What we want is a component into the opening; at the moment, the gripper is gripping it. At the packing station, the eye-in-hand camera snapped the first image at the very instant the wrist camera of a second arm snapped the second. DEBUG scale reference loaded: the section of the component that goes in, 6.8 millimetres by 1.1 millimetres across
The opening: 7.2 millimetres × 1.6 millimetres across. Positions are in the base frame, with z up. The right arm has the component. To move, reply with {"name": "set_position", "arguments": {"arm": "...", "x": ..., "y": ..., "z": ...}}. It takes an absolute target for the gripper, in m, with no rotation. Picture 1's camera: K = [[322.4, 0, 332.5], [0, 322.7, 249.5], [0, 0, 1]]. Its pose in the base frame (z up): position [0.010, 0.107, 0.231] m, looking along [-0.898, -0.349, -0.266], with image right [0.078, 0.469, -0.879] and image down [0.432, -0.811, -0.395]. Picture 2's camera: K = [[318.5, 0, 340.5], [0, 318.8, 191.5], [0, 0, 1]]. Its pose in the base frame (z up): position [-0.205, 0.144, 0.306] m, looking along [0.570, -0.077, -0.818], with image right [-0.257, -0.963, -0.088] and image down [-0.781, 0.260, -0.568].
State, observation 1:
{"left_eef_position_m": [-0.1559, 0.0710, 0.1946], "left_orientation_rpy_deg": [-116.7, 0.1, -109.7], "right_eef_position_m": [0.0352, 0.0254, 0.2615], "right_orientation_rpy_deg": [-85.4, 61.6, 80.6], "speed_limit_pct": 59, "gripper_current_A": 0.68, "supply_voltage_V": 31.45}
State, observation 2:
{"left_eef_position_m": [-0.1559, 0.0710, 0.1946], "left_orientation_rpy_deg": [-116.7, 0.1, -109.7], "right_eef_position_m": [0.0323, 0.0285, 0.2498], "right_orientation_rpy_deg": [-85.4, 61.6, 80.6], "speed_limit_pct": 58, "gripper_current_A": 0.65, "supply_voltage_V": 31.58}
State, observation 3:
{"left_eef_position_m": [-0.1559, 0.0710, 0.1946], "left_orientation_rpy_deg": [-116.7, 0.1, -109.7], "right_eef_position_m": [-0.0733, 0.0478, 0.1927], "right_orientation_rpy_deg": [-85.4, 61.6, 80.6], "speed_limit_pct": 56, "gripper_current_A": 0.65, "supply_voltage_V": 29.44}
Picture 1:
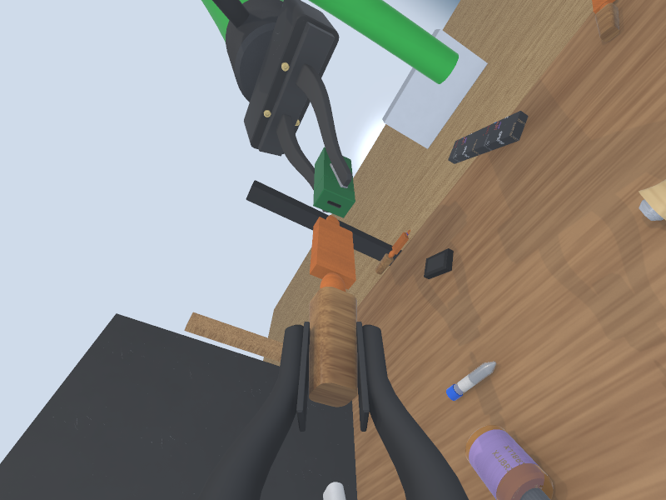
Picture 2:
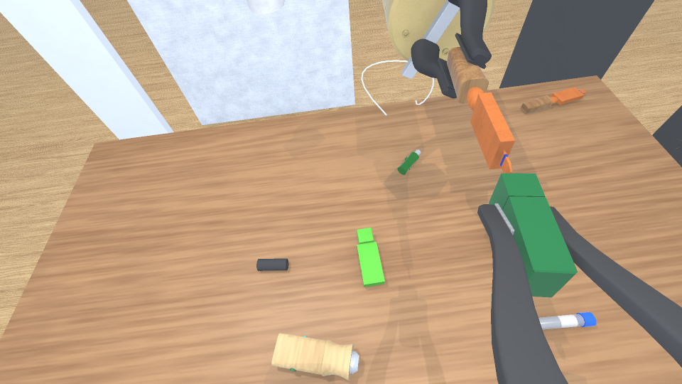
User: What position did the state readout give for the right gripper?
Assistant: [-0.0733, 0.0478, 0.1927]
